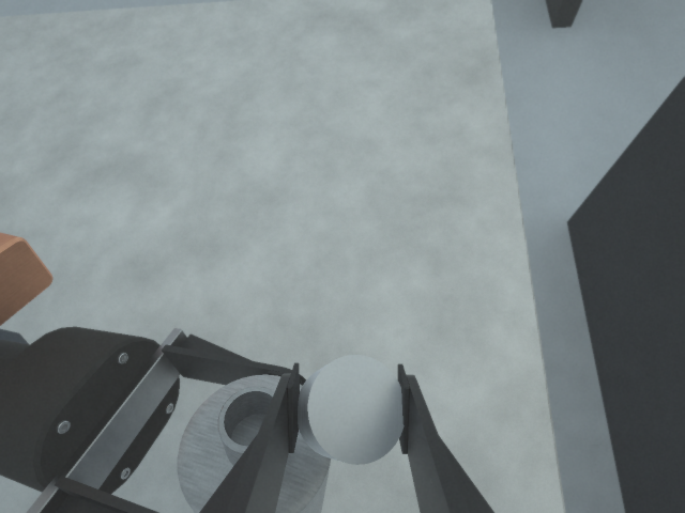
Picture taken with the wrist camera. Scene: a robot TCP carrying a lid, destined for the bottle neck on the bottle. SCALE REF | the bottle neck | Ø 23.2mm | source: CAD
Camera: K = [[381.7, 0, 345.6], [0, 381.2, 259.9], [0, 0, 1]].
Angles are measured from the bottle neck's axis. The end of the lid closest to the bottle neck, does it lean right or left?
It leans left.
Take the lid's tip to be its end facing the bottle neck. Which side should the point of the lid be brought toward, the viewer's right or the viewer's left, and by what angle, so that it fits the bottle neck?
The viewer's right, 9°
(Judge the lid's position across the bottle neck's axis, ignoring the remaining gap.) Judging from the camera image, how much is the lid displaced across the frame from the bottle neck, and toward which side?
29.0 mm toward the right
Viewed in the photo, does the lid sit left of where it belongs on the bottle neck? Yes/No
No
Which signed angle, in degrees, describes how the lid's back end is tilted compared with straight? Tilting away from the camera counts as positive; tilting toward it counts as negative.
-23°
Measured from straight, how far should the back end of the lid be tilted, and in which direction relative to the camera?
23°, away from the camera
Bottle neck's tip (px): (252, 417)
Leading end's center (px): (339, 409)
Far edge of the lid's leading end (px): (339, 364)
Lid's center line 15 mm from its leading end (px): (352, 407)
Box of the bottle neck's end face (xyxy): [219, 386, 285, 451]
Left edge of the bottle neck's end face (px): (219, 419)
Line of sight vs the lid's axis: 15°
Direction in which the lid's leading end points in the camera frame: [-0.28, 0.39, 0.88]
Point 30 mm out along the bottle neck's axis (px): (244, 372)
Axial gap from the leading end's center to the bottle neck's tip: 7.2 mm
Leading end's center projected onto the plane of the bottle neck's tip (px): (337, 418)
